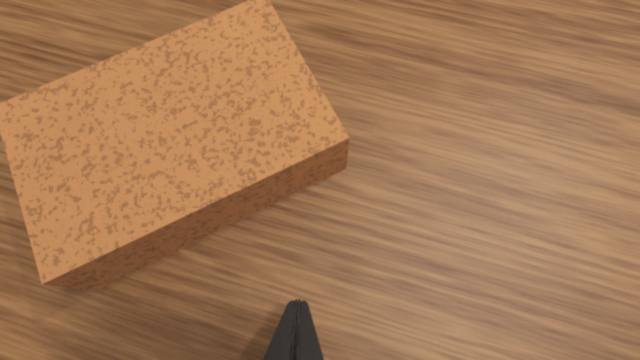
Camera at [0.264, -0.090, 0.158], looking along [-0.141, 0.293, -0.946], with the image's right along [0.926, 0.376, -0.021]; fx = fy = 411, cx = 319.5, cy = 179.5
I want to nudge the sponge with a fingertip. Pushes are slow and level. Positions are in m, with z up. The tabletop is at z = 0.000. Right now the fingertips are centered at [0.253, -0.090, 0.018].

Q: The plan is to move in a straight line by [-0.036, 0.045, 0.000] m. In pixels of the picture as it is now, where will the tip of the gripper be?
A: [256, 151]

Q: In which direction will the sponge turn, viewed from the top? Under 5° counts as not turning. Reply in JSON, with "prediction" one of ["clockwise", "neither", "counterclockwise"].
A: {"prediction": "counterclockwise"}

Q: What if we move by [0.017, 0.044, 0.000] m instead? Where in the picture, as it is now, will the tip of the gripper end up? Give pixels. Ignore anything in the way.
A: [391, 204]
